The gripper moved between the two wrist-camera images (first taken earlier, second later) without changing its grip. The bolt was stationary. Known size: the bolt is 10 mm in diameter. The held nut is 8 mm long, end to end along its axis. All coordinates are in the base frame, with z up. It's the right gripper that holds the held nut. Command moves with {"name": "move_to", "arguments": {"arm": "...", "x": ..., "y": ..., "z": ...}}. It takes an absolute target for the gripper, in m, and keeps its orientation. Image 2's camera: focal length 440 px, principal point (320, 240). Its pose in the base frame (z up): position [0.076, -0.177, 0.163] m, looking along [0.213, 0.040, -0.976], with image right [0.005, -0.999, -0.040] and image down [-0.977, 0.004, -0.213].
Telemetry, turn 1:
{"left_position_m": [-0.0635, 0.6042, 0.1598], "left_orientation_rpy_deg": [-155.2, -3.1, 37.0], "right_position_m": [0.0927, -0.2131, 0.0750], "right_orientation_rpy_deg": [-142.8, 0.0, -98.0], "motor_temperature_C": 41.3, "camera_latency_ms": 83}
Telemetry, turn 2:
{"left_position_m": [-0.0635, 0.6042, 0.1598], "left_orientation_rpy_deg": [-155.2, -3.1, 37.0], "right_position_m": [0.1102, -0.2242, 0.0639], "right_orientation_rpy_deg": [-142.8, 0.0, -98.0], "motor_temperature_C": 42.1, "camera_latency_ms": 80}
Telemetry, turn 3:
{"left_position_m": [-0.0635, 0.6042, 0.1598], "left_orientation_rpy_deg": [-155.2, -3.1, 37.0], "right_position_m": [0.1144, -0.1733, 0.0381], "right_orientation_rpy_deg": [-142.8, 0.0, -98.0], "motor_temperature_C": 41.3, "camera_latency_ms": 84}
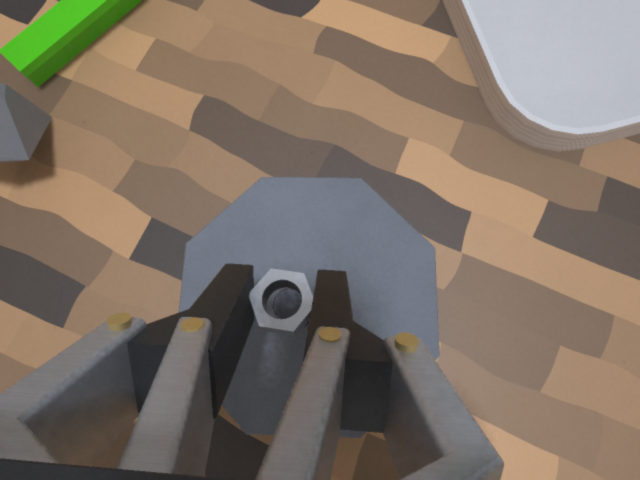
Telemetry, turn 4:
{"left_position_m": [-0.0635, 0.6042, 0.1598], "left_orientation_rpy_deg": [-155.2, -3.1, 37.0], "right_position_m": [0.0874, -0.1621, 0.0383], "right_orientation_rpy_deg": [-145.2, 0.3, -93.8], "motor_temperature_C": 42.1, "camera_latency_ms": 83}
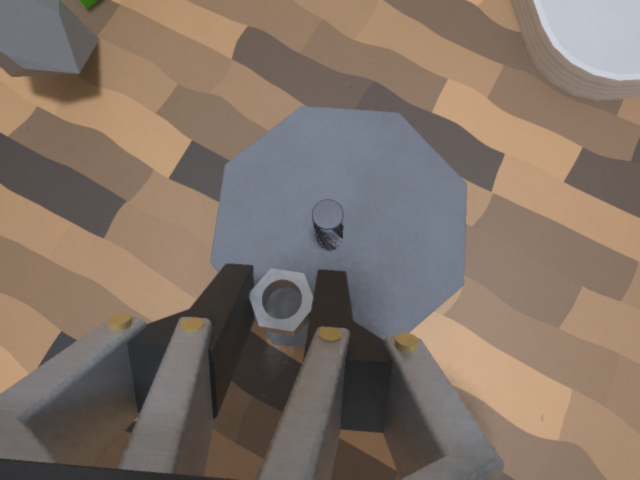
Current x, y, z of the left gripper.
[-0.0635, 0.6042, 0.1598]
